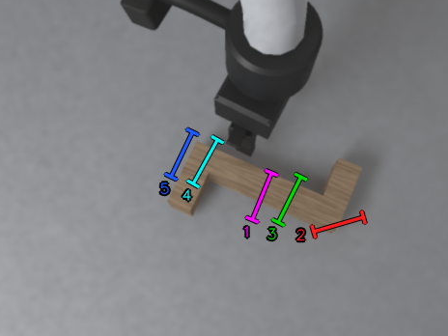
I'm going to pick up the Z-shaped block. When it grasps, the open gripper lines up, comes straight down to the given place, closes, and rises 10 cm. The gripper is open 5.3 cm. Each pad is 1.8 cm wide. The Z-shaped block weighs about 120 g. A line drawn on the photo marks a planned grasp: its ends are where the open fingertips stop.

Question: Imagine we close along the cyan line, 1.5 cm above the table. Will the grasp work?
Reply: No
